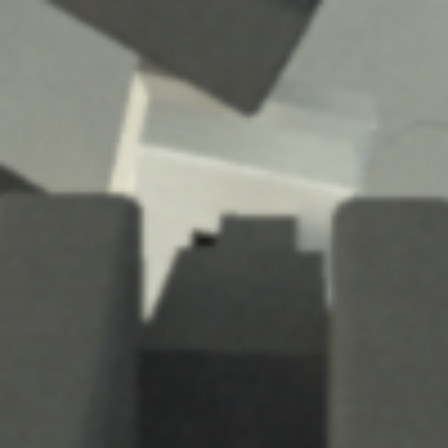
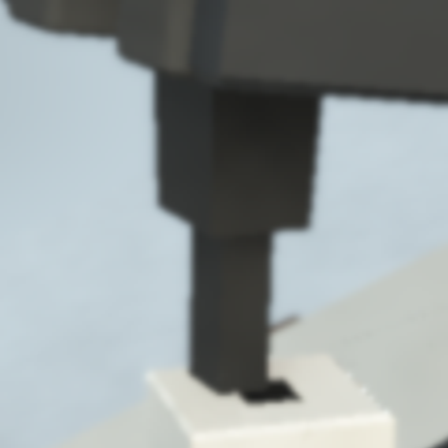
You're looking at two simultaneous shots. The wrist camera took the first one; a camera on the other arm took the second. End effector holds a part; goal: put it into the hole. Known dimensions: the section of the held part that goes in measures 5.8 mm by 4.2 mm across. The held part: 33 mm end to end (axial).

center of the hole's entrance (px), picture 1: [225, 263]
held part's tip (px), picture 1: [259, 239]
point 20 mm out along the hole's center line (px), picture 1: [215, 355]
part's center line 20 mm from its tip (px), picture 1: [244, 341]
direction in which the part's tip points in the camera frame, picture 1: [0.02, -0.25, 0.97]
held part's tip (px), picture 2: [227, 382]
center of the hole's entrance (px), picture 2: [265, 391]
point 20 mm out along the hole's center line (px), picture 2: [260, 131]
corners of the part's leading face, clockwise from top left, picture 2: [187, 374], [236, 369], [268, 391], [218, 397]
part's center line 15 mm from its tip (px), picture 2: [233, 191]
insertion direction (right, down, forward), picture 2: [0.01, 0.96, 0.28]
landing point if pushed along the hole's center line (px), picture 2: [227, 386]
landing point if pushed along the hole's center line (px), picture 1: [259, 238]
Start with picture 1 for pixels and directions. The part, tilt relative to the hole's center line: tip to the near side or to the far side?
near side
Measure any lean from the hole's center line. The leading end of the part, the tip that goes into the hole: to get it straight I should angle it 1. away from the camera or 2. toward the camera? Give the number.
1
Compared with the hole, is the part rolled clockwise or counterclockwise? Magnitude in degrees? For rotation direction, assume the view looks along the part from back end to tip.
11 degrees counterclockwise
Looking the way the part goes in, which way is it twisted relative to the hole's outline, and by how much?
Counterclockwise, 11°
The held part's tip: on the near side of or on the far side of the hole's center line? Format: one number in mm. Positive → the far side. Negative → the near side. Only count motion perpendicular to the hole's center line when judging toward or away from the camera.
-2.2
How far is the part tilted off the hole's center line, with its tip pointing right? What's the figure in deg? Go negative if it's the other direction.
2
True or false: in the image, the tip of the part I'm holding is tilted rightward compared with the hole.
True
